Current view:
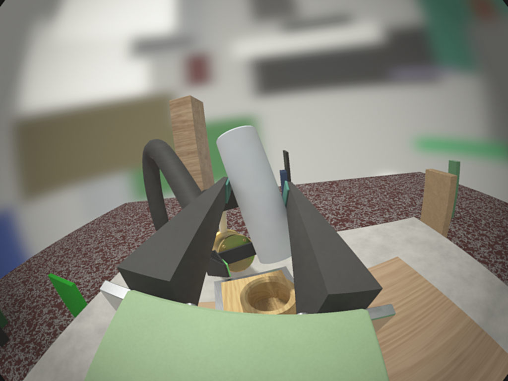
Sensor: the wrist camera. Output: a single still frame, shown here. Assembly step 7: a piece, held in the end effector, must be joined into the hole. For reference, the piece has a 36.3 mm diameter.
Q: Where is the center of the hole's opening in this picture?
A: (268, 293)
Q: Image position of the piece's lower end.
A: (279, 253)
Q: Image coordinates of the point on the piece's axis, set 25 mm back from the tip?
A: (269, 227)
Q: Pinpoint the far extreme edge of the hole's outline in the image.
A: (267, 280)
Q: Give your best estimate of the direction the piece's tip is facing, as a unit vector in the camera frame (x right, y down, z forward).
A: [0.34, 0.94, -0.03]
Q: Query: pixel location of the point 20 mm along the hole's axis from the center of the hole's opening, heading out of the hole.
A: (266, 276)
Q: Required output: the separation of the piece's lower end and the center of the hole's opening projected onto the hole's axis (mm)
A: 29.9
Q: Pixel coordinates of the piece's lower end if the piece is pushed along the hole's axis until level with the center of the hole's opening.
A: (281, 279)
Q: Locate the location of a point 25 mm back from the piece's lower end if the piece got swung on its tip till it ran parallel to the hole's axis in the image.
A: (277, 228)
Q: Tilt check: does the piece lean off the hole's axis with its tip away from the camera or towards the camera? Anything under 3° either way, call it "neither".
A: towards
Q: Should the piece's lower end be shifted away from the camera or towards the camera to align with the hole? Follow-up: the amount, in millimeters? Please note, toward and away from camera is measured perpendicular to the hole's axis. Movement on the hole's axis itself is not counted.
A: 17.2 mm towards
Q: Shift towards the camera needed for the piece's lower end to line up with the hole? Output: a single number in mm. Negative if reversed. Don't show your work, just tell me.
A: 17.2
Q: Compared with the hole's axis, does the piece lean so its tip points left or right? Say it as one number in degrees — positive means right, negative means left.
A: 14
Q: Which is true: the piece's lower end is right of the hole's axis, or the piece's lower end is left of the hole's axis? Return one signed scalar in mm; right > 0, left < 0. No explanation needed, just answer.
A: 12.6
